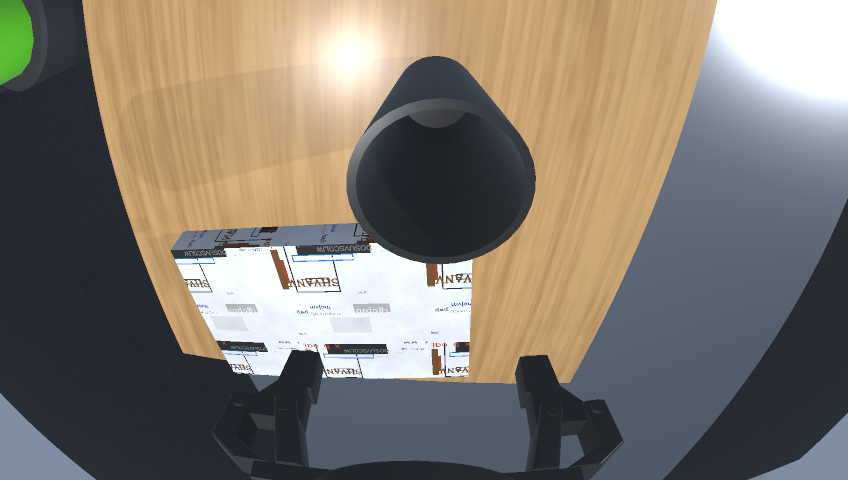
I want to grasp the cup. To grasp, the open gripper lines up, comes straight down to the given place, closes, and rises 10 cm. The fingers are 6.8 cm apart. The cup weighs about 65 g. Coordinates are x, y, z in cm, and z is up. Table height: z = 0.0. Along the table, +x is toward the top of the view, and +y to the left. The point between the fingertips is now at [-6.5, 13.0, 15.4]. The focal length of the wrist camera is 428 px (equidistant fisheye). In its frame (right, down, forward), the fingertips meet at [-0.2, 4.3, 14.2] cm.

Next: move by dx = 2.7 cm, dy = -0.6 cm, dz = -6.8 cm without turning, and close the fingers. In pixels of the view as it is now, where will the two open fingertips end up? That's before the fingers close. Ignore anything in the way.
[356, 192] and [514, 195]

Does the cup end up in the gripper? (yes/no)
yes

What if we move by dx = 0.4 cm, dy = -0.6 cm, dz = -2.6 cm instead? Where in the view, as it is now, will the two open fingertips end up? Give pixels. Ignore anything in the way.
[346, 301] and [523, 304]

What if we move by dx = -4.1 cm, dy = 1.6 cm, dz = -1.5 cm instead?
[308, 386] and [460, 392]

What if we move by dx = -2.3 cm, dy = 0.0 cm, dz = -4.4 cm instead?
[346, 314] and [495, 318]

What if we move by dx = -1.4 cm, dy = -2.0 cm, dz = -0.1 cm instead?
[380, 381] and [560, 380]

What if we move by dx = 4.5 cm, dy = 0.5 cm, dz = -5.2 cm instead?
[318, 174] and [499, 178]

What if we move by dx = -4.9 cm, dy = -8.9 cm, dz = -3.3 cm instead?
[535, 367] and [654, 360]

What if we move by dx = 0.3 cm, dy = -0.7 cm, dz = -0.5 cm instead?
[342, 343] and [536, 346]
